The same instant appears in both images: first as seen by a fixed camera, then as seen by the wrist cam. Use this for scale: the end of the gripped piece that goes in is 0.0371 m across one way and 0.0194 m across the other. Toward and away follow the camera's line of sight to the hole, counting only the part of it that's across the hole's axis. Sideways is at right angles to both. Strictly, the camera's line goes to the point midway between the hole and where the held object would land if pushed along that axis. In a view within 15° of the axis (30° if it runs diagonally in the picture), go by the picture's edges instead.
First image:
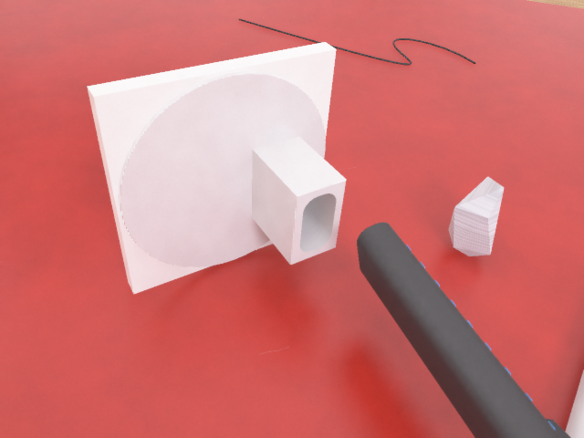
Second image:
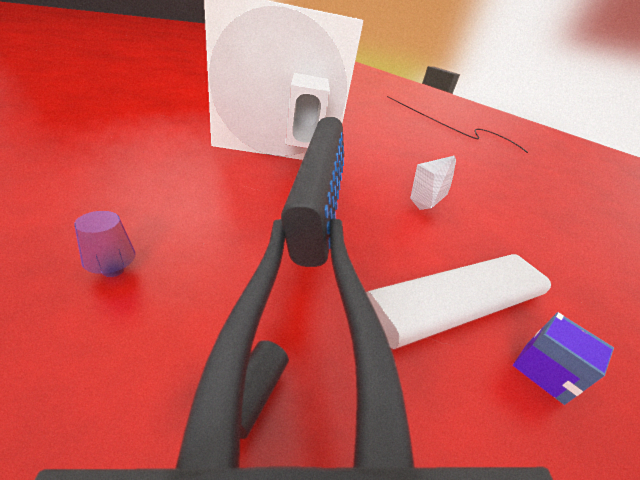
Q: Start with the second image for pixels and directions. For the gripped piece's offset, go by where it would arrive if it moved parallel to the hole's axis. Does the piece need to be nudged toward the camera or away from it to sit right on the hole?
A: Toward it
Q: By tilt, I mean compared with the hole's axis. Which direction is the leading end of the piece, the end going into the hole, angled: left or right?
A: right
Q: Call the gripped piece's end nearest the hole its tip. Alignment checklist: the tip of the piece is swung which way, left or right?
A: right
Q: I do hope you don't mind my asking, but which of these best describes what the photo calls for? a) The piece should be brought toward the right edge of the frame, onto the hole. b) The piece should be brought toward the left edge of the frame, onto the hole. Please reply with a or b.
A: b
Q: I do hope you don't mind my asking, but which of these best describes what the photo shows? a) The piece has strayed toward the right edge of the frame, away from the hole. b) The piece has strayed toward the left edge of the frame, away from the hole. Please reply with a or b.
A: a
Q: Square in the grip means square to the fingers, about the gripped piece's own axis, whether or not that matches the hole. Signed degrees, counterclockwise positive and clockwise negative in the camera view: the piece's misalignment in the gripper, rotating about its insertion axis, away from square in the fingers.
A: 5°
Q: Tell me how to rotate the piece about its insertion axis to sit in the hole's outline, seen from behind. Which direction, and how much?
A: Clockwise, 15 degrees
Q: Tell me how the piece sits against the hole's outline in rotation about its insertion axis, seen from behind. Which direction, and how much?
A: Counterclockwise, 15 degrees
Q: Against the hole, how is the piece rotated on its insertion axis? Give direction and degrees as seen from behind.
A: Anticlockwise 15°
